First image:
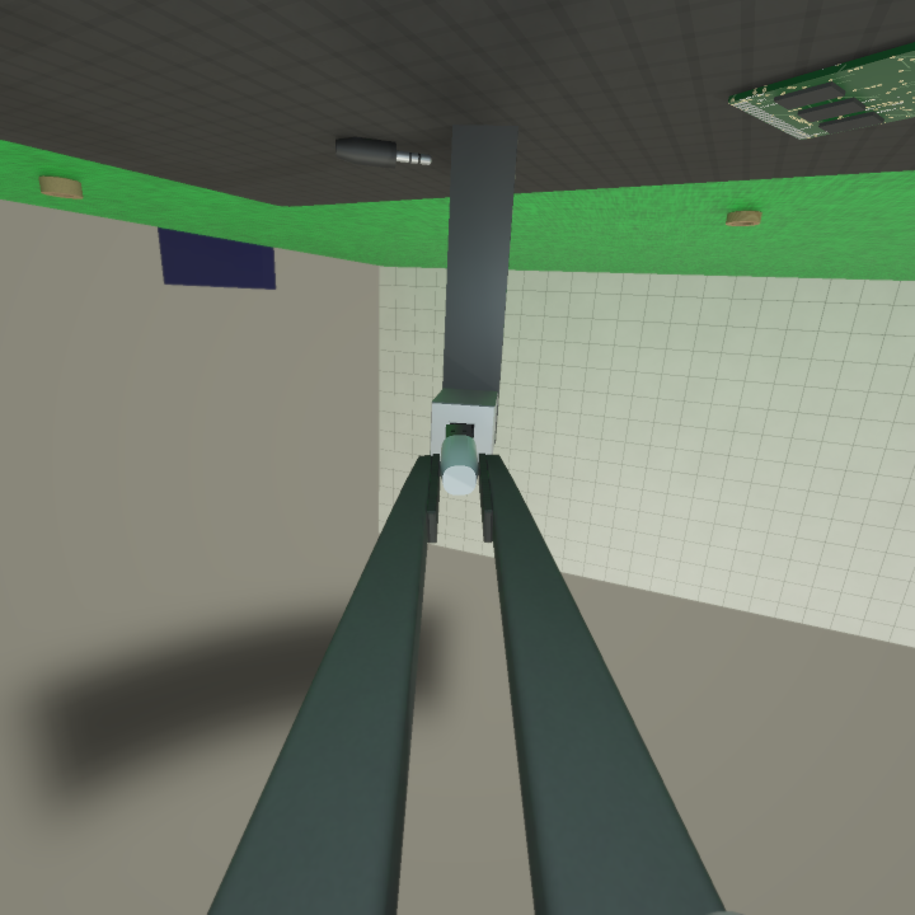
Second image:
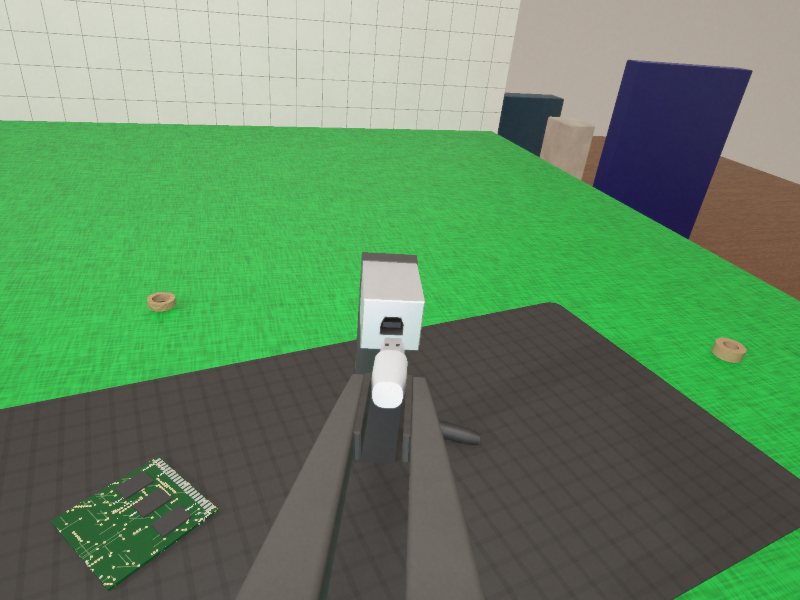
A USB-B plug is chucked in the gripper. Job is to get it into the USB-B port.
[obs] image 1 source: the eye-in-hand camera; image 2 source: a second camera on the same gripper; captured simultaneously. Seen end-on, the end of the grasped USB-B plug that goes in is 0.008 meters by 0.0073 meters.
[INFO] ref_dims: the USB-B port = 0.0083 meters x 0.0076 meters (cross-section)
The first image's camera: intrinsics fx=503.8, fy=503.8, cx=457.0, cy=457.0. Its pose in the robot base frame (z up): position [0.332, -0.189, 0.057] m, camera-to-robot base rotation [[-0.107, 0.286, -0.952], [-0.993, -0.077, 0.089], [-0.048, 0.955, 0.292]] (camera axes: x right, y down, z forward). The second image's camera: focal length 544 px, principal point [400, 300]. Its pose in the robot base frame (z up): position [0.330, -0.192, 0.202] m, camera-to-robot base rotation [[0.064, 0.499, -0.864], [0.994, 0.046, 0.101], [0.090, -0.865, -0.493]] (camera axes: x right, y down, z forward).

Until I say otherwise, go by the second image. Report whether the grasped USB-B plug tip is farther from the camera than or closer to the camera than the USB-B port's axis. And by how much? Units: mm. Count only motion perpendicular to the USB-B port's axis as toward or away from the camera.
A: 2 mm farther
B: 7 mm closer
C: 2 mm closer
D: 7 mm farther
A
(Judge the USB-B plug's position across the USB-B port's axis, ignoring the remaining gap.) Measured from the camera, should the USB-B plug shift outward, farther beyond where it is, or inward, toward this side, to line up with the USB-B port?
Inward
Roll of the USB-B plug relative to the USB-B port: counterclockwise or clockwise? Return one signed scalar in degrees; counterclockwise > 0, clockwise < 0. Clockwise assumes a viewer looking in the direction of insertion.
3.1
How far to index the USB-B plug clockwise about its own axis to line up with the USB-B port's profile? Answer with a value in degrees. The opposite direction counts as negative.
3.1
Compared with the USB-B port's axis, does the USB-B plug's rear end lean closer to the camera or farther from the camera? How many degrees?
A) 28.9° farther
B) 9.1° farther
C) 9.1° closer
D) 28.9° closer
C
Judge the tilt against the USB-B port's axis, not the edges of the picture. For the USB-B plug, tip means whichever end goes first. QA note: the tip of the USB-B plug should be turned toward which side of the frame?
Left
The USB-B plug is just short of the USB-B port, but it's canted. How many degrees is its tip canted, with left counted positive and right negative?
-5.3°
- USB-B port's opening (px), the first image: [461, 434]
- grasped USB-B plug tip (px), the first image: [458, 435]
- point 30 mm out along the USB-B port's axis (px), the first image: [450, 460]
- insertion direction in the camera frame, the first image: [0.11, -0.29, 0.95]
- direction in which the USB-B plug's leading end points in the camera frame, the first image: [0.00, -0.42, 0.91]
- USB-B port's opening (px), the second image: [391, 326]
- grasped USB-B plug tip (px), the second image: [392, 347]
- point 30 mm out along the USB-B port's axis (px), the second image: [397, 379]
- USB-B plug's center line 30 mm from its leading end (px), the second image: [387, 393]
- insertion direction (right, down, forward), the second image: [-0.06, -0.50, 0.86]
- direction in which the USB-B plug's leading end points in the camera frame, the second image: [0.04, -0.36, 0.93]
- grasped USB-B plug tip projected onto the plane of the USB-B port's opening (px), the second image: [391, 331]
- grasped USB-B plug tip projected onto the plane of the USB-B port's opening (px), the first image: [461, 427]
